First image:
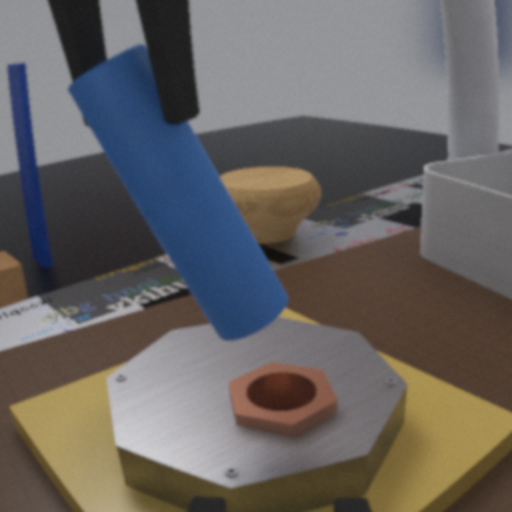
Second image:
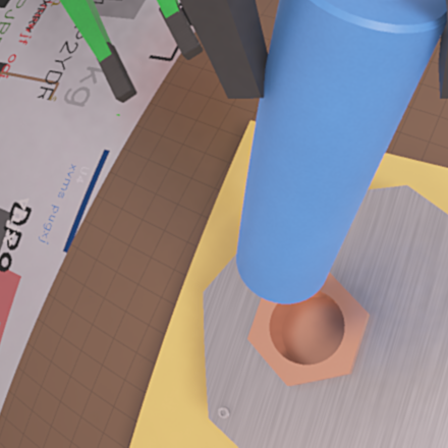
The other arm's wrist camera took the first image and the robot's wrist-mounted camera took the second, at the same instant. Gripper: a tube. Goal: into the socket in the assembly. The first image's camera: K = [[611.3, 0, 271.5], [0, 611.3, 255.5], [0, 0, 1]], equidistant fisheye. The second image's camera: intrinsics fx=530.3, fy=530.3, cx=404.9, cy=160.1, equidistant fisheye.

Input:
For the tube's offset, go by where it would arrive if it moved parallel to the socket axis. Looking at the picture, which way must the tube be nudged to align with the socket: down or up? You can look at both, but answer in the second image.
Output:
Down

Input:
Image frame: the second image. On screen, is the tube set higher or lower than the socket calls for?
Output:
higher

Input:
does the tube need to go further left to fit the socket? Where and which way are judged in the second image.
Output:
yes

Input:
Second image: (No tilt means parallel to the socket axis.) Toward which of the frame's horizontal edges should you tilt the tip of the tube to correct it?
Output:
Toward the top edge

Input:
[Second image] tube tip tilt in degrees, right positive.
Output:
-21

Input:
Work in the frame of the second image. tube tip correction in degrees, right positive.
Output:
21
